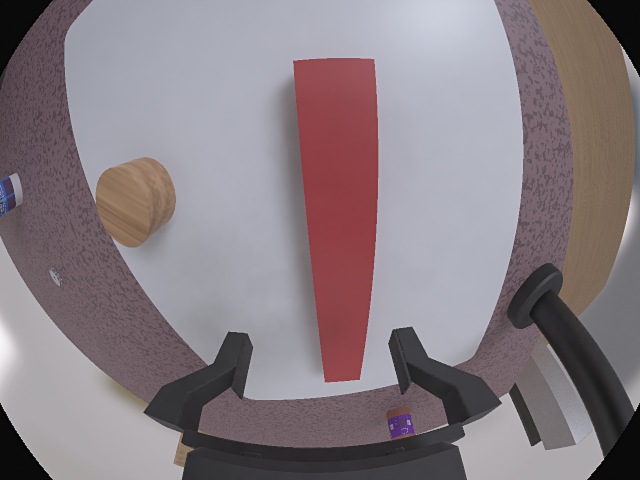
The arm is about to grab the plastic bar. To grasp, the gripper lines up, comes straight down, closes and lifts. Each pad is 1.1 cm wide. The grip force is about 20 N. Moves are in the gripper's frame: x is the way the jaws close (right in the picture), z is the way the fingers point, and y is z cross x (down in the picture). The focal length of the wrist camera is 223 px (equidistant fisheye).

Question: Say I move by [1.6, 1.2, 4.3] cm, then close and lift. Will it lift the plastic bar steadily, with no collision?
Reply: No

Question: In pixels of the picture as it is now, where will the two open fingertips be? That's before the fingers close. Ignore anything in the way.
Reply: [295, 296] and [394, 291]

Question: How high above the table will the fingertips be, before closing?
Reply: 2.2 cm
